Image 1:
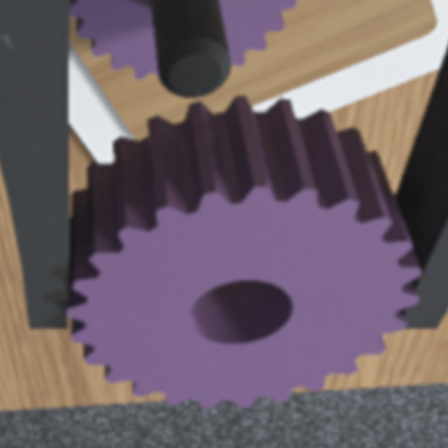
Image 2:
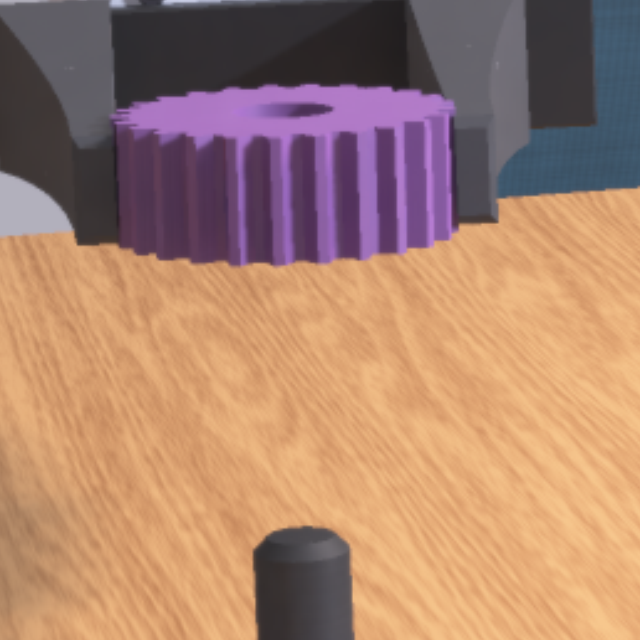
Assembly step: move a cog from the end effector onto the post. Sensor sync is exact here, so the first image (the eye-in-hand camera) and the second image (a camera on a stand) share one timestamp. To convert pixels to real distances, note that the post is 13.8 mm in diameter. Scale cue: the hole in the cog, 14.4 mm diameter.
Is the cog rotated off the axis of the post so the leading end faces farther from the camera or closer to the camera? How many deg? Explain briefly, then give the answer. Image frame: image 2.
Leading end at (287, 233)
10 mm back along its center line: (284, 163)
If it were straight, that would be at (284, 163)
The difference has a component of 0.1 px farther from the camera
At about 1.24 px/mm, that's 0.1 / 1.24 = 0.1 mm
Its rear end leans asin(0.1 / 10) = 1° that way, so its leading end points closer to the camera
So: Closer, 1 degree

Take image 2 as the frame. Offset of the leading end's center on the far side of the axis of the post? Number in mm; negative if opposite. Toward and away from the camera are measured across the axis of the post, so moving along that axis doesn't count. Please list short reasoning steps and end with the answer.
Image 2: leading end at (287, 233), post at (300, 535)
Image 1: leading end at (225, 223), post at (195, 75)
Let g be the gap along the axis, d the offset away from image 2's camera, and s the offset to the right in image 2
s ≈ 0.0 mm
In image 2 it looks 42.1 mm out along the axis: 0.97 g + 0.26 d = 42.1
In image 1 it looks 22.5 mm out along the axis: 0.62 g - 0.76 d + 0.2 s = 22.5
Solving: g = 42.1 mm, d = 4.8 mm
So: 4.8
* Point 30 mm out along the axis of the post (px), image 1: (212, 188)
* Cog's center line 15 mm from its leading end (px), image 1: (238, 299)
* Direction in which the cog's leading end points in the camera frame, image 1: [-0.01, -0.75, 0.66]
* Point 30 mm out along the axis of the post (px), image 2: (291, 326)
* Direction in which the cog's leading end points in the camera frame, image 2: [0.03, 1.00, 0.09]
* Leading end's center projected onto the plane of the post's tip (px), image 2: (300, 527)
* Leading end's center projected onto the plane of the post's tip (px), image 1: (199, 55)
